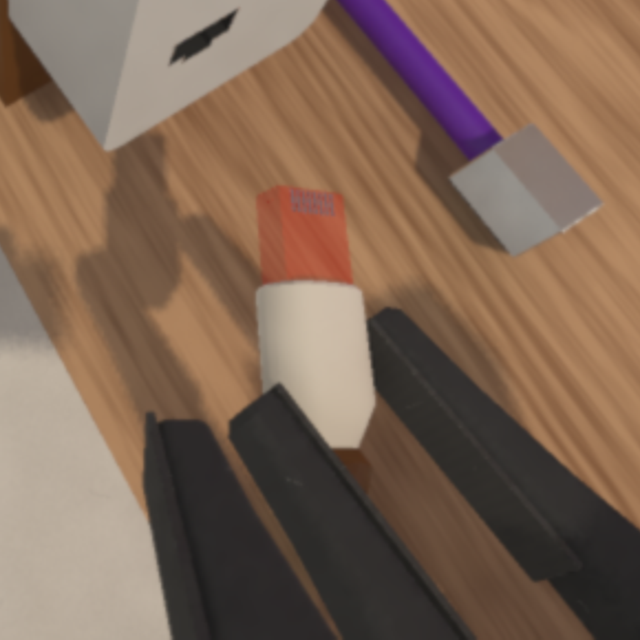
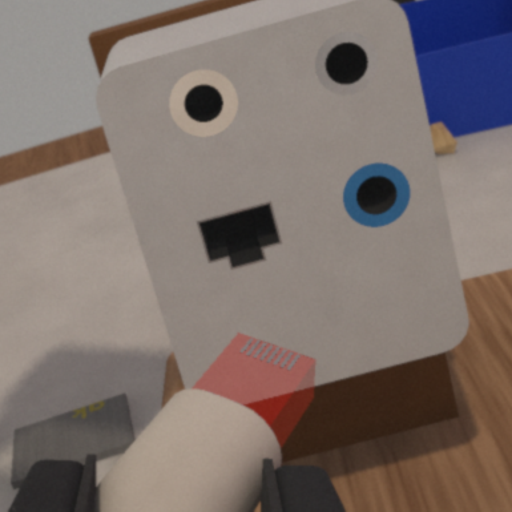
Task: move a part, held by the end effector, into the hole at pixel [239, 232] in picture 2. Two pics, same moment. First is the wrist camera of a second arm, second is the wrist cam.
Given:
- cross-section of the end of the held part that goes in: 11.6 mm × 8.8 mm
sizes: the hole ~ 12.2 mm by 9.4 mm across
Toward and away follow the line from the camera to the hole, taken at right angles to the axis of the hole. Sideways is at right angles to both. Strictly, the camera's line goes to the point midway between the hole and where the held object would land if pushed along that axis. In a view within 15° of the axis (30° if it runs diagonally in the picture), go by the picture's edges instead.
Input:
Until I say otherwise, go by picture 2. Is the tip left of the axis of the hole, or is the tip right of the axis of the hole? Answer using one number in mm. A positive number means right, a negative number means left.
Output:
+0.3
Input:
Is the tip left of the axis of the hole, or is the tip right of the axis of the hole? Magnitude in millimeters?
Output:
right, 0.3 mm
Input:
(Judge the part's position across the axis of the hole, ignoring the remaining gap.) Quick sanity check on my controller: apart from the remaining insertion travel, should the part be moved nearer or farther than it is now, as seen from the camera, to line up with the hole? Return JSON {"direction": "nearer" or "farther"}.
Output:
{"direction": "nearer"}
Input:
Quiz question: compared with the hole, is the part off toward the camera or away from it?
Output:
Away from it
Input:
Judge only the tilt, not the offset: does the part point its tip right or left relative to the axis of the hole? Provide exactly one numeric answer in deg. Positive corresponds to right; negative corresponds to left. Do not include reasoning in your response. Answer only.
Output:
+34.1
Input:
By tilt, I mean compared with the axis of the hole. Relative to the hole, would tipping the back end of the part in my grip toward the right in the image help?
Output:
Yes
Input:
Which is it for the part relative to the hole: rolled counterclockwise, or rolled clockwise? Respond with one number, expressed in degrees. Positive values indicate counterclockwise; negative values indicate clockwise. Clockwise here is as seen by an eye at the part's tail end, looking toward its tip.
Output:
-17.0
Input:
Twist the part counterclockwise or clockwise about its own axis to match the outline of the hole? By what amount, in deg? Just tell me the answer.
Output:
counterclockwise, 17.0 deg
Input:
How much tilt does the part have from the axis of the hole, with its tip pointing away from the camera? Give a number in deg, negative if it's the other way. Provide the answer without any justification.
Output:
-1.4
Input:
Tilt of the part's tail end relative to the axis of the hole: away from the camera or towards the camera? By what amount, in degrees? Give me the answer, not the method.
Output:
away, 1.4 deg
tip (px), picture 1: [298, 194]
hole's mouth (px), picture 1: [202, 37]
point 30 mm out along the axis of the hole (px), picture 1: [324, 188]
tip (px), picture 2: [276, 363]
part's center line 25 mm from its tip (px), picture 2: [184, 487]
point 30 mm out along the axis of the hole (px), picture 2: [260, 313]
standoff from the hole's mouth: 27.9 mm
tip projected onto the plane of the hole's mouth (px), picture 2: [254, 280]
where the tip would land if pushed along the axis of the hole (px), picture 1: [193, 62]
